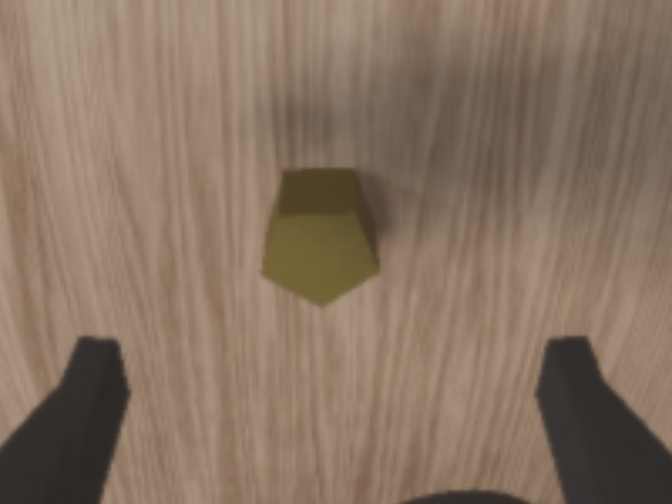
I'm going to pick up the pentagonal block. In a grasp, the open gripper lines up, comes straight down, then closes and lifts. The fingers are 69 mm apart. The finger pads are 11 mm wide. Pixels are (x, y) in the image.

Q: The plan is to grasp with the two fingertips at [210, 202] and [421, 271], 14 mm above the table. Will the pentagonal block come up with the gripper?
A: Yes
